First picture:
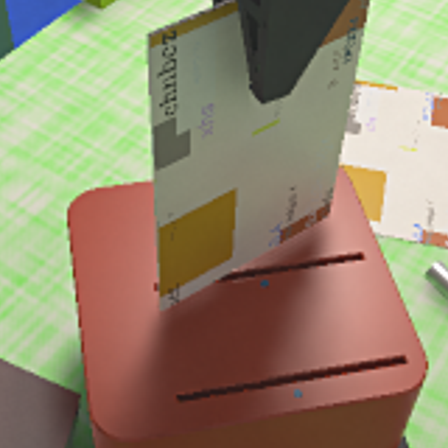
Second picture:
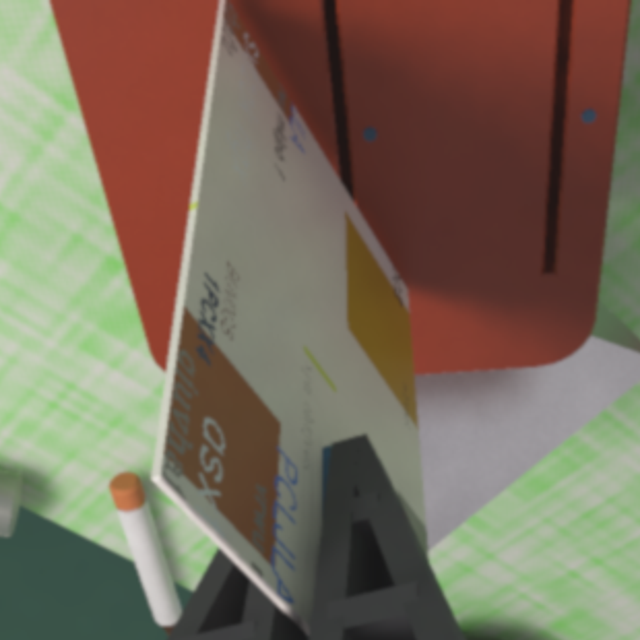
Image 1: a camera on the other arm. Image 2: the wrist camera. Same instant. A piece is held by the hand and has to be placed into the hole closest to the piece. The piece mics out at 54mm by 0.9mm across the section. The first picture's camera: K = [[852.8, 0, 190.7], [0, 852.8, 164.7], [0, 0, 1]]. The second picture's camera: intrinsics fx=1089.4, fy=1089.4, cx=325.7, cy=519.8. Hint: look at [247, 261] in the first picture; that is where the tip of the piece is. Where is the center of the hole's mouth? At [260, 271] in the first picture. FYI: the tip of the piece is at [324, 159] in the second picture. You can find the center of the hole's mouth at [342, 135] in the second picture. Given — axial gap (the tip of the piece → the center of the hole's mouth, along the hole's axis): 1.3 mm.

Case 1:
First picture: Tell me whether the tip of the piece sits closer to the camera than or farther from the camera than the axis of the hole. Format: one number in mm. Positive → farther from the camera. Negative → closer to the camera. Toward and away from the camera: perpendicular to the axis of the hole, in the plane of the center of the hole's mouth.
2

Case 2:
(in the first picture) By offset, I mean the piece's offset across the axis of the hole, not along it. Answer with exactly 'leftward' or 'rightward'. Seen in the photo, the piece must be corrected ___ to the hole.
rightward

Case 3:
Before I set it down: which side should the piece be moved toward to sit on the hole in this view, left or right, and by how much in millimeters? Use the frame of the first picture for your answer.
Right, 4 millimeters

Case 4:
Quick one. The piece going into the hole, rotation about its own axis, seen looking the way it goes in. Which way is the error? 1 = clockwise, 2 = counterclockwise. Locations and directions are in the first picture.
2

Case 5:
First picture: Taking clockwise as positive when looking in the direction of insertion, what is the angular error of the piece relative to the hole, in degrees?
-24°

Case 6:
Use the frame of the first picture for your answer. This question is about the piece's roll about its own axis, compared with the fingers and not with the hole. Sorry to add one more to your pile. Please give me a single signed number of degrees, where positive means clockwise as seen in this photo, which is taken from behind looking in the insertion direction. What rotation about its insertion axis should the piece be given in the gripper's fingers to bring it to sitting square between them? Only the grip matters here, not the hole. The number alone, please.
7

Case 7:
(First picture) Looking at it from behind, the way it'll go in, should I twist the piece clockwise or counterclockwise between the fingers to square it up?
clockwise
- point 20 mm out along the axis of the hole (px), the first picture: [266, 221]
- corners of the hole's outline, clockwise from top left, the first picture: [157, 284], [359, 253], [361, 258], [158, 289]
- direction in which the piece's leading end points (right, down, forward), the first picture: [0.00, 0.68, 0.73]
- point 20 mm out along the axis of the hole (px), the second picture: [341, 214]
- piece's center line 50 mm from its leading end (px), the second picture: [323, 390]
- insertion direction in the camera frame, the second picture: [0.02, -0.76, 0.65]
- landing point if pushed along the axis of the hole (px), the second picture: [324, 154]
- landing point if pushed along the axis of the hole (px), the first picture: [247, 264]

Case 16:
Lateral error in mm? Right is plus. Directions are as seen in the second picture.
-3 mm
